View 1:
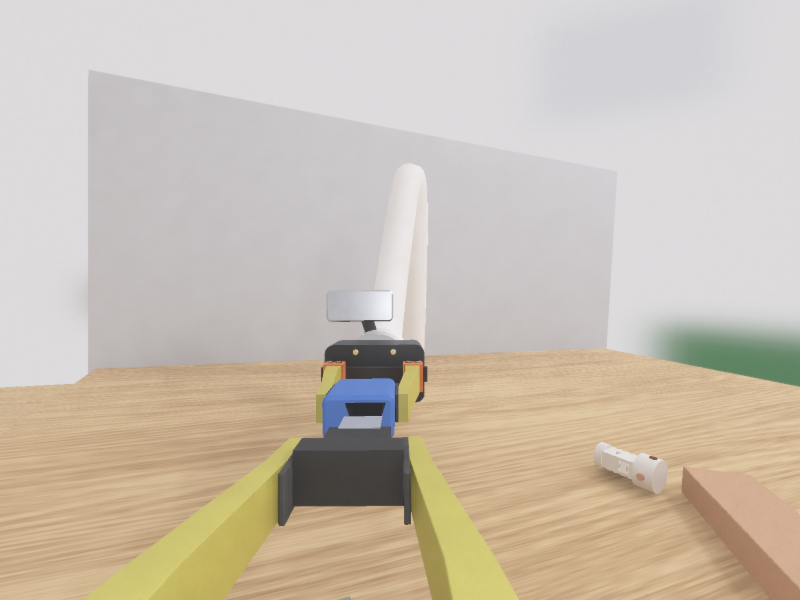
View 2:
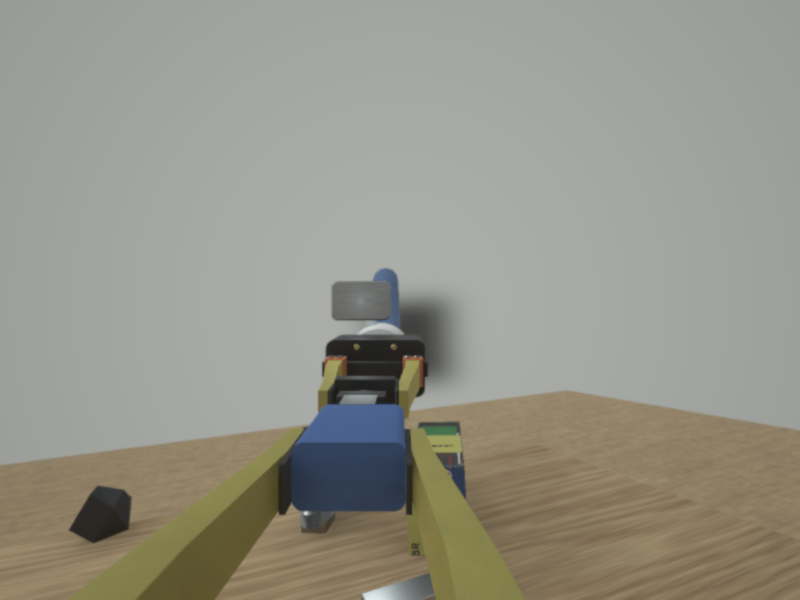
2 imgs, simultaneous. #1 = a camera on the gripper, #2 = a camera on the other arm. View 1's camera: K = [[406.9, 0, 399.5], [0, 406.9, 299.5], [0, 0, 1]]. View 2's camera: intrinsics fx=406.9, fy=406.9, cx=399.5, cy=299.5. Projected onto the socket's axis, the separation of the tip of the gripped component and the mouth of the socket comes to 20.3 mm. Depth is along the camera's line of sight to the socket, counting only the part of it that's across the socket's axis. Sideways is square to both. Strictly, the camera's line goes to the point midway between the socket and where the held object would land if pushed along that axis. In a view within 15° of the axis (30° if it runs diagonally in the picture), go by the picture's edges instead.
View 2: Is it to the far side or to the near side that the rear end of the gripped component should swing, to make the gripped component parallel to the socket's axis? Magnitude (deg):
0°
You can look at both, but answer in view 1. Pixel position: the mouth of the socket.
(365, 415)
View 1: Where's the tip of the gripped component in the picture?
(363, 427)
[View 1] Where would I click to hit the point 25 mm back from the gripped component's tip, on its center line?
(358, 445)
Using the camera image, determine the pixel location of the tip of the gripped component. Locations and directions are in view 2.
(357, 414)
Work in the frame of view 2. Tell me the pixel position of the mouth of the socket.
(354, 425)
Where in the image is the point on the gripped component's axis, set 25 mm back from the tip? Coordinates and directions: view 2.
(361, 402)
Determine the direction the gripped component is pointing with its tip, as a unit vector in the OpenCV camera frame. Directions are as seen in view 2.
[0.00, 0.00, -1.00]
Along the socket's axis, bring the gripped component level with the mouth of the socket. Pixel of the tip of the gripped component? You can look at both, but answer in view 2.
(352, 426)
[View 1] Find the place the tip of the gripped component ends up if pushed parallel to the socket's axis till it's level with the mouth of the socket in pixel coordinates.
(366, 416)
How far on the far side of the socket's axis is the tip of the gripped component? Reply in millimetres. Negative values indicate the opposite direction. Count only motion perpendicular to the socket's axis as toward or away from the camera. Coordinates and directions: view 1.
0
